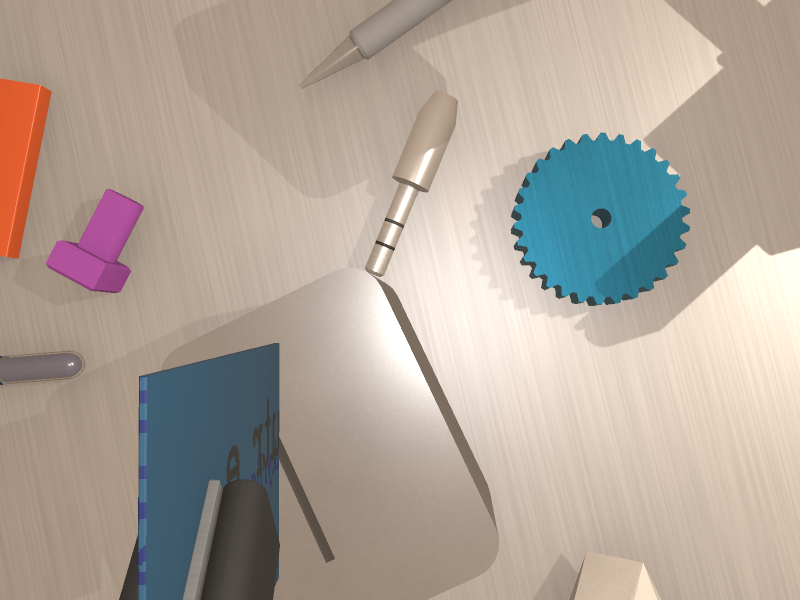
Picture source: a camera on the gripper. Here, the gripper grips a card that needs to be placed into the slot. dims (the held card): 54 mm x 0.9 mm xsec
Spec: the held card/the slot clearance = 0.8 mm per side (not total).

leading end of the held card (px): (277, 459)
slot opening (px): (283, 458)
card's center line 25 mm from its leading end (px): (255, 486)
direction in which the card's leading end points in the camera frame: [0.00, 0.02, 1.00]
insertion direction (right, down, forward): [0.08, 0.04, 1.00]
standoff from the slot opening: 13.8 mm
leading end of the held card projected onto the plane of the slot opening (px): (291, 449)
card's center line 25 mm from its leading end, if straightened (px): (244, 483)
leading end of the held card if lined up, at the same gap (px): (269, 469)

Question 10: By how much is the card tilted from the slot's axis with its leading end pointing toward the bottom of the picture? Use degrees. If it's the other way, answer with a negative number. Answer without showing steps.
-1

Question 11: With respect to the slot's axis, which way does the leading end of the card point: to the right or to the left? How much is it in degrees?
left, 5°

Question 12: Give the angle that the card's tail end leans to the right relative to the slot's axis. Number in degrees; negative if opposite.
5

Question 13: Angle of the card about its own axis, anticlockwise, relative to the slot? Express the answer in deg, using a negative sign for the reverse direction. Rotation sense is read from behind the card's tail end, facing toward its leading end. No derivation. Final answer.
-25

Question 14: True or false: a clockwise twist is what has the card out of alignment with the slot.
True

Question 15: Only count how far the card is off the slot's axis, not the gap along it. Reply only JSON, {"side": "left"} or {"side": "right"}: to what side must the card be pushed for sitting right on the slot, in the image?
{"side": "left"}

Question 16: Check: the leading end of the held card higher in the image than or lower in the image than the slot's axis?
higher
